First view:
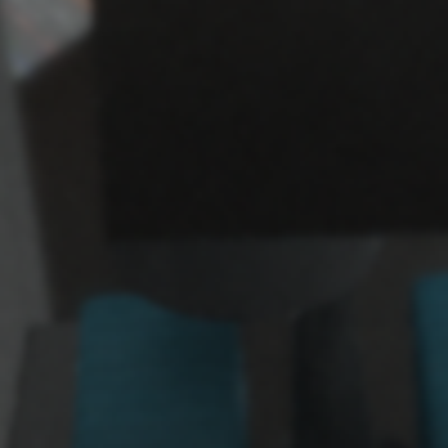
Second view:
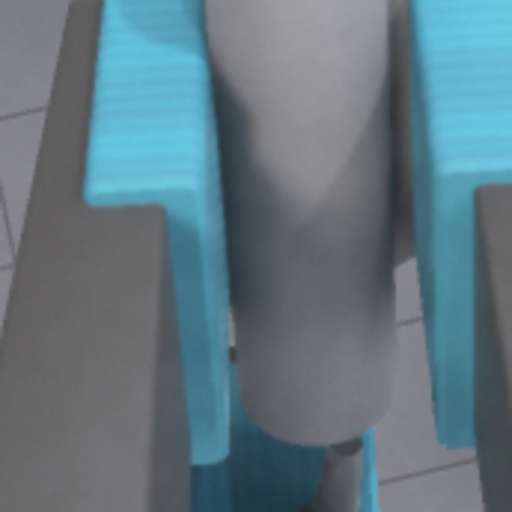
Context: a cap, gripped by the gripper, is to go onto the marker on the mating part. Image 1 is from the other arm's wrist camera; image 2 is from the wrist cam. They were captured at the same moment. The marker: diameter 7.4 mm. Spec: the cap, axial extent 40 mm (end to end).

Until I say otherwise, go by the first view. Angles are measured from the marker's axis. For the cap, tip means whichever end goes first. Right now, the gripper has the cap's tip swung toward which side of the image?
Left

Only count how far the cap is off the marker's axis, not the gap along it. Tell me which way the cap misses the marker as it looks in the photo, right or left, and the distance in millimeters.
Left, 3.1 millimeters

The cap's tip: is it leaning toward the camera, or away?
away

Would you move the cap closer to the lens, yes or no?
No

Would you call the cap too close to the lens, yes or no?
Yes
